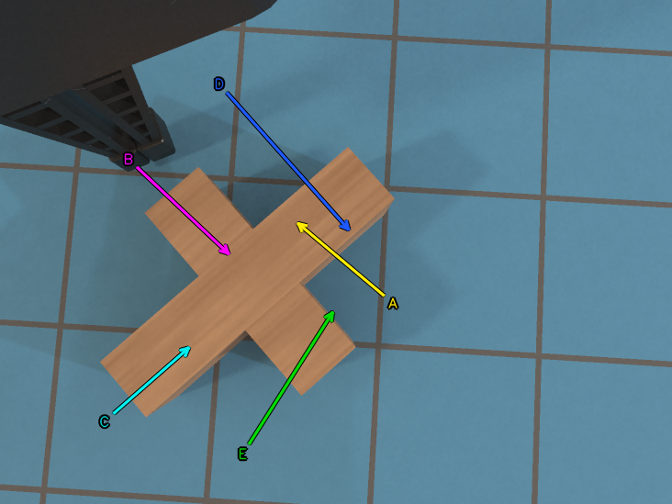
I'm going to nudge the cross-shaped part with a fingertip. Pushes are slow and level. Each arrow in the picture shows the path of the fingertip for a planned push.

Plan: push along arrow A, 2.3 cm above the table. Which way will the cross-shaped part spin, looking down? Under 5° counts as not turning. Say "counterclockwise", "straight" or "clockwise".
counterclockwise
